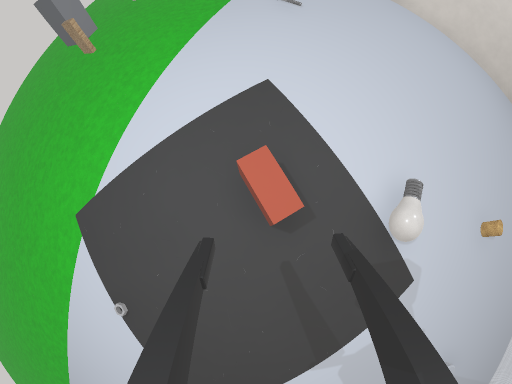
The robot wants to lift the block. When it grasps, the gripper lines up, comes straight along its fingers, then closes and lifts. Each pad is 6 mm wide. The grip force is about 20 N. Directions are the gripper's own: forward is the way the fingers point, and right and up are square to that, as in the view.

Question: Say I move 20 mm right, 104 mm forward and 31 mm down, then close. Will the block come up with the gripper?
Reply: Yes.

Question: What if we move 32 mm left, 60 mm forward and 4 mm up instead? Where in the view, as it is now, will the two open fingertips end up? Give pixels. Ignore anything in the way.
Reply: [188, 193] and [268, 191]

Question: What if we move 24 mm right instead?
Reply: [259, 243] and [368, 236]

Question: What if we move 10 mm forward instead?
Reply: [217, 232] and [326, 229]

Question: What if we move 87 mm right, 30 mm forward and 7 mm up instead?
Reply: [348, 203] and [414, 200]
